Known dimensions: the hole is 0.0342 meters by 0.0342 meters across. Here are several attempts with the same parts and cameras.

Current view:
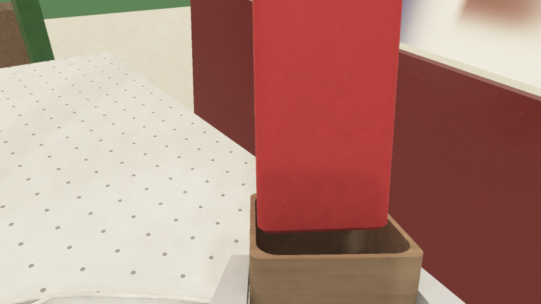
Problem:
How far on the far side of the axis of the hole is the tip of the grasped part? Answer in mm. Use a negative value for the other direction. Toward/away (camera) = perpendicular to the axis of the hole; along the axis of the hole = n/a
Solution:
4.2

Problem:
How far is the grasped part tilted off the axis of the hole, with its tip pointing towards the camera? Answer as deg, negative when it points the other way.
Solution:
1

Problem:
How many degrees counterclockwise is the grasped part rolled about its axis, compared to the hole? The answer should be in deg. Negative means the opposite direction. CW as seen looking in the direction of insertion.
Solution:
0

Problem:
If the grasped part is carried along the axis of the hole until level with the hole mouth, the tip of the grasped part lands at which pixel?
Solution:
(313, 211)

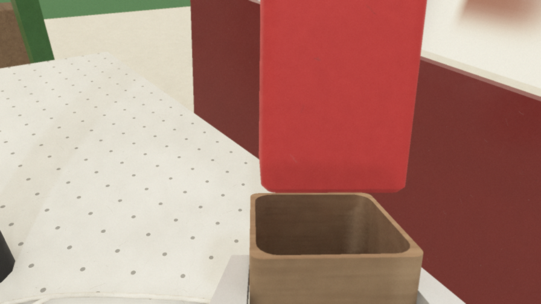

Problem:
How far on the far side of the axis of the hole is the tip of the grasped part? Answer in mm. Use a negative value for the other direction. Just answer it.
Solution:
-0.9

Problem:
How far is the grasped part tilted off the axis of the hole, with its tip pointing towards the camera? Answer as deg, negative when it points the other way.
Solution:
0

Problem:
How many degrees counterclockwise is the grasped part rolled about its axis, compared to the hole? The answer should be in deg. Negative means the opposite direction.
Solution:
0

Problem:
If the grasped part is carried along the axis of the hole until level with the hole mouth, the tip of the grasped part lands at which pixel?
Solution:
(319, 220)

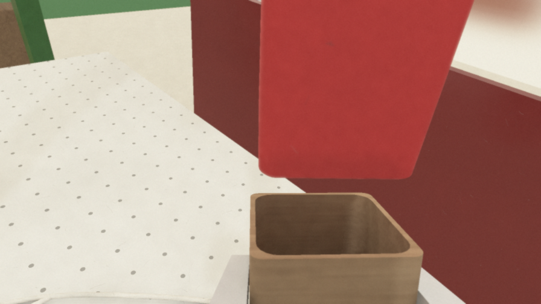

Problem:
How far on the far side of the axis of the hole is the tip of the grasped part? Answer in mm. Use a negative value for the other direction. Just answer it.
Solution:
-4.7

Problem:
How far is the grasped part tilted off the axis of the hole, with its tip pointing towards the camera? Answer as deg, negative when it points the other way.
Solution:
-21

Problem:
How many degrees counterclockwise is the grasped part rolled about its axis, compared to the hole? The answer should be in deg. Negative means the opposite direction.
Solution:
-1

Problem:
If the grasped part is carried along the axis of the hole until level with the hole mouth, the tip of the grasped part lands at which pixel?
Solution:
(320, 226)

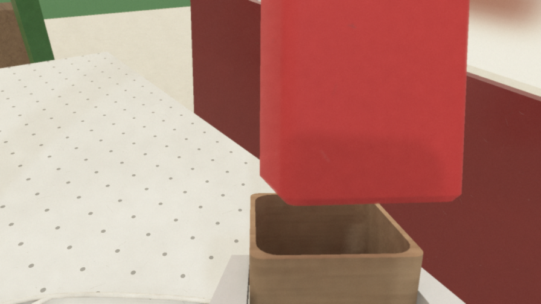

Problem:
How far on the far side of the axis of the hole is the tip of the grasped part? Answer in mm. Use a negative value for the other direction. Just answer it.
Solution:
-17.0

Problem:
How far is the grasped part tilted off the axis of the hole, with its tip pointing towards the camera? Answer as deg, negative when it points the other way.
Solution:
10

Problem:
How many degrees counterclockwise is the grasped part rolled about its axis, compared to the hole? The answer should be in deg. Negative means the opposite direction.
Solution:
6

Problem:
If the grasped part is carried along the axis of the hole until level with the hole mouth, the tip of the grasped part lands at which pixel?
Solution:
(339, 255)

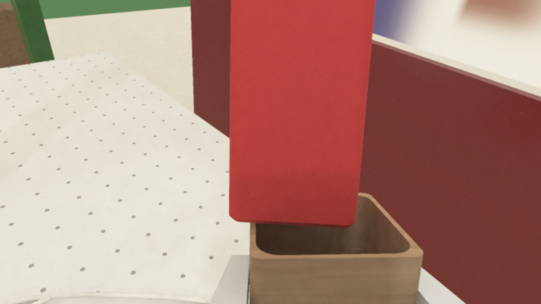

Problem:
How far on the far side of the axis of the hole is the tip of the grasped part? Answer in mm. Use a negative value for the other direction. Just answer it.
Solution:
5.9

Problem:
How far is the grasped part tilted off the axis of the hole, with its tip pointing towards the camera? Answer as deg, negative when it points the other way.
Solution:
3

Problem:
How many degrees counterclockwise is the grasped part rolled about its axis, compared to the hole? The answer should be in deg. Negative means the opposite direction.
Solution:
-7

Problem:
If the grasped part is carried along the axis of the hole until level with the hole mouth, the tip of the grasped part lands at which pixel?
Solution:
(291, 207)

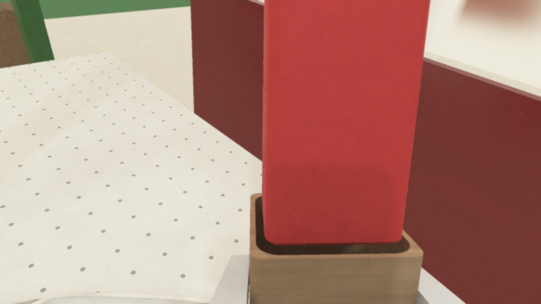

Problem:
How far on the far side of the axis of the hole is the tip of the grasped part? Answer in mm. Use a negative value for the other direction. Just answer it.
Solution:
0.0

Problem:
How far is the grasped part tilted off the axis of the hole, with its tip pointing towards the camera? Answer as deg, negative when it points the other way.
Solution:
0

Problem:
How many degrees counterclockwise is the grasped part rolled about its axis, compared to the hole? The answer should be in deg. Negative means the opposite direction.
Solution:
0

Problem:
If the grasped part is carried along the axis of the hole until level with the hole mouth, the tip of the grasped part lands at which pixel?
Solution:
(322, 218)

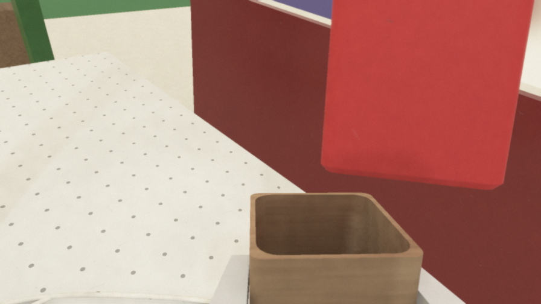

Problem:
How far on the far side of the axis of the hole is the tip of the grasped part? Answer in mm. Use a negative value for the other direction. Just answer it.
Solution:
-6.7

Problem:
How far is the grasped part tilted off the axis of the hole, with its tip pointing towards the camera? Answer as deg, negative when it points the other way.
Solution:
4

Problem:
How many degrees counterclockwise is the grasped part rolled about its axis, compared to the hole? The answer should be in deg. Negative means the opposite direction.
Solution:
-21

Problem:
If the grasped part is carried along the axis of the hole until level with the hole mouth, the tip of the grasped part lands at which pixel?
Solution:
(391, 240)
